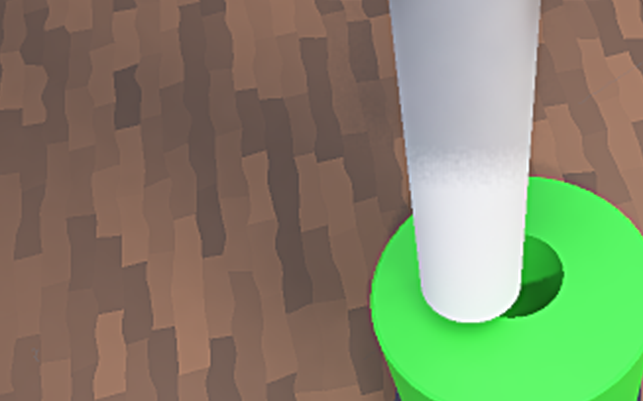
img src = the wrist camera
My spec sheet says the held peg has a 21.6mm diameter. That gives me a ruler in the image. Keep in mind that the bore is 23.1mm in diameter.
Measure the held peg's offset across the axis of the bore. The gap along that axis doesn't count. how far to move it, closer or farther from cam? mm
farther, 5.1 mm
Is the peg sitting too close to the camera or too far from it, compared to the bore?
Too close
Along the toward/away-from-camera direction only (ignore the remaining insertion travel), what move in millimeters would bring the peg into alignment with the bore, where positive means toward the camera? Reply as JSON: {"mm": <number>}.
{"mm": -5.1}
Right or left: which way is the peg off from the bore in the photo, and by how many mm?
Left, 9.4 mm
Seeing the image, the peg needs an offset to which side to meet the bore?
The right
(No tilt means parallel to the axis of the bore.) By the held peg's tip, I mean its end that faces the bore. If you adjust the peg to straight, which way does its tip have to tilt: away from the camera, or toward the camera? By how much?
Away from the camera, 3 degrees
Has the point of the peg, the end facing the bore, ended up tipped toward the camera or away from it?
Toward the camera
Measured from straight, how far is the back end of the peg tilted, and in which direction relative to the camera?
3°, away from the camera
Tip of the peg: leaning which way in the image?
Left
